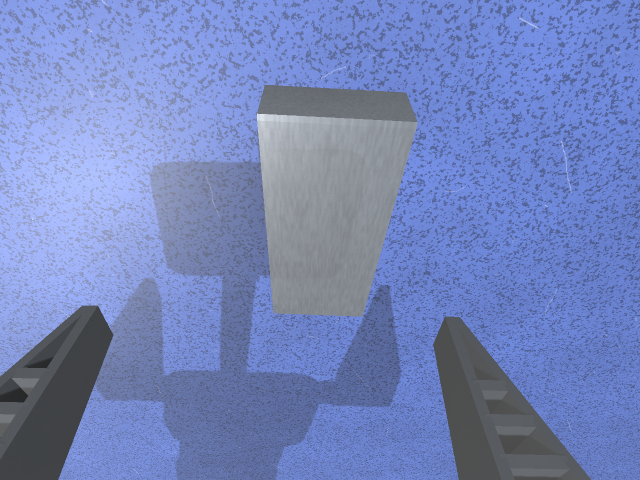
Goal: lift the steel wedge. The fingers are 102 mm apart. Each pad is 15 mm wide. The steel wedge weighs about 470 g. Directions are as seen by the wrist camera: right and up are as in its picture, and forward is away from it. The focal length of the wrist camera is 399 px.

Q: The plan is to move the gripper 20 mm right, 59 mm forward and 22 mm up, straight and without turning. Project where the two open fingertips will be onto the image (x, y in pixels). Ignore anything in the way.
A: (219, 245) and (443, 253)

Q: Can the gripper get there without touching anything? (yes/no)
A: no

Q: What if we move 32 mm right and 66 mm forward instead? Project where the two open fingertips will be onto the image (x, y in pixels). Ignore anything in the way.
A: (250, 292) and (464, 299)

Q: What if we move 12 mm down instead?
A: (106, 361) and (438, 370)

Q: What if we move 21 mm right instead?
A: (176, 320) and (507, 330)

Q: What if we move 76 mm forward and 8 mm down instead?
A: (188, 305) and (393, 311)

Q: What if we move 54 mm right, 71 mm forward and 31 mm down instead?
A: (297, 355) and (505, 361)

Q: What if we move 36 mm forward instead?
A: (154, 302) and (412, 310)
